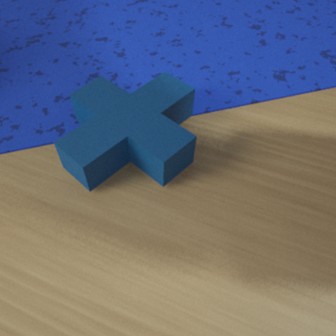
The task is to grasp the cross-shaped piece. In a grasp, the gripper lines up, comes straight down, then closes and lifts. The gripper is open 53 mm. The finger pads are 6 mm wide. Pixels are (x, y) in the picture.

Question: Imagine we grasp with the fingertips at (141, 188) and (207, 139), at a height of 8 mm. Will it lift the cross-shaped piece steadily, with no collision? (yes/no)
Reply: yes
